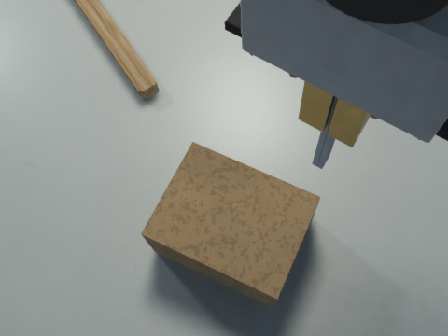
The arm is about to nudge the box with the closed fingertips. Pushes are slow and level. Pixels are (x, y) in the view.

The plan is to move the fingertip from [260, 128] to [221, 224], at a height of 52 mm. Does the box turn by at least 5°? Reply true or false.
true
